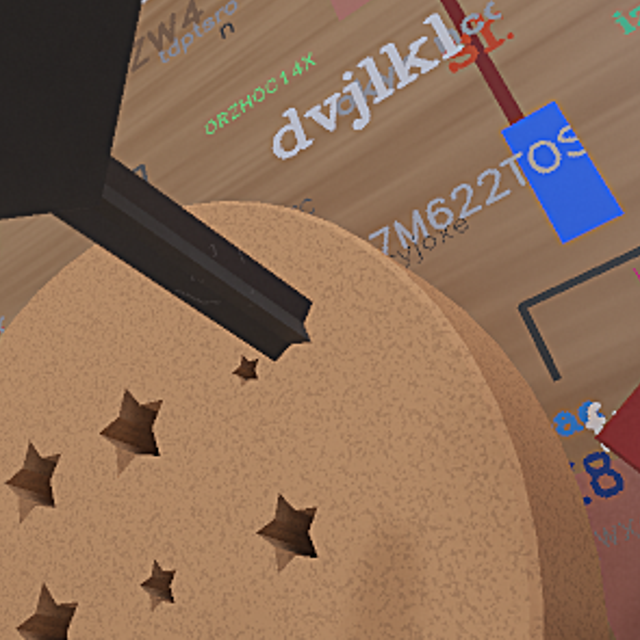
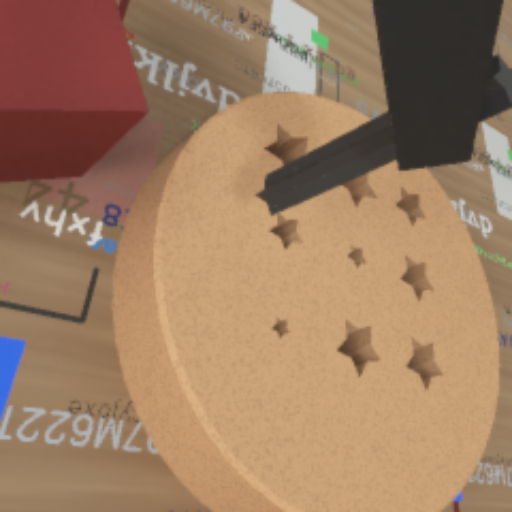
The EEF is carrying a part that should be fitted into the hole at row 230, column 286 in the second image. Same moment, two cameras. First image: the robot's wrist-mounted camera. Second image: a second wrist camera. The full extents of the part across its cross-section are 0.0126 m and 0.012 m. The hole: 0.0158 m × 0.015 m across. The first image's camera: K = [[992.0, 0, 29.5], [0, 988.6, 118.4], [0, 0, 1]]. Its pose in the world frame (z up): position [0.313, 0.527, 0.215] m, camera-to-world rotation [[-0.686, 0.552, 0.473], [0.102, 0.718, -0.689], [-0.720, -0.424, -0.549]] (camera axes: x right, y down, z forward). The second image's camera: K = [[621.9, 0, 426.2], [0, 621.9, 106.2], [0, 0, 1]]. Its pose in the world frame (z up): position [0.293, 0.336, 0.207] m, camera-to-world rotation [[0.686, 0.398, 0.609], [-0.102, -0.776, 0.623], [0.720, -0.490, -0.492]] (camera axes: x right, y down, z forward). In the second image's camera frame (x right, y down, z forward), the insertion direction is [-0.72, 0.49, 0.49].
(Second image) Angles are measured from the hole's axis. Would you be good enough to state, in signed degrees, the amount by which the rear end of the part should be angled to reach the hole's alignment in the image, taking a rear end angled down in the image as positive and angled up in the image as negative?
-6°
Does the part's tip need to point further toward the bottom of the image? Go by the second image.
Yes
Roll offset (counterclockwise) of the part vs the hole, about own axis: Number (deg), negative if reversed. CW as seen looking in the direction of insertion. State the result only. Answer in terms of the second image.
2
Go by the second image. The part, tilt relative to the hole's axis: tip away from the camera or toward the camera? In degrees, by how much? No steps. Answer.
Away, 6°
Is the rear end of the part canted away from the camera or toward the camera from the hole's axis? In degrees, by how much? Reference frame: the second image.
Toward, 6°
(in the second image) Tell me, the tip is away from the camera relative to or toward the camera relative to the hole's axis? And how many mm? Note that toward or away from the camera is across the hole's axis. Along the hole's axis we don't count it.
Toward, 35.9 mm
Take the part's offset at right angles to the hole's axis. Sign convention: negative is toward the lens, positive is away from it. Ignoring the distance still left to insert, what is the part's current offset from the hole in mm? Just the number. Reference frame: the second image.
-35.9
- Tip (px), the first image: [286, 327]
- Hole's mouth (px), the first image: [289, 532]
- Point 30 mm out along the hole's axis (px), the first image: [198, 501]
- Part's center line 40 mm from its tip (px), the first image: [132, 221]
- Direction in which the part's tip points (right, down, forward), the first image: [0.73, 0.52, 0.44]
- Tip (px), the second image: [273, 195]
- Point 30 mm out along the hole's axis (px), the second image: [337, 198]
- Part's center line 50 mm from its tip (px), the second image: [390, 139]
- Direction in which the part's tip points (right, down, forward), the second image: [-0.73, 0.37, 0.57]
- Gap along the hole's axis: 40.8 mm
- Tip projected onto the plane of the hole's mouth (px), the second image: [200, 247]
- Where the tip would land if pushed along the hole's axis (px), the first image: [404, 390]
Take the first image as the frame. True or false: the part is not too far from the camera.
True
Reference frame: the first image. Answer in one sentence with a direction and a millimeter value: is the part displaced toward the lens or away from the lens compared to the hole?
It is displaced 14.2 mm toward the lens.
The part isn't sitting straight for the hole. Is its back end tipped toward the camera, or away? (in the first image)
Away
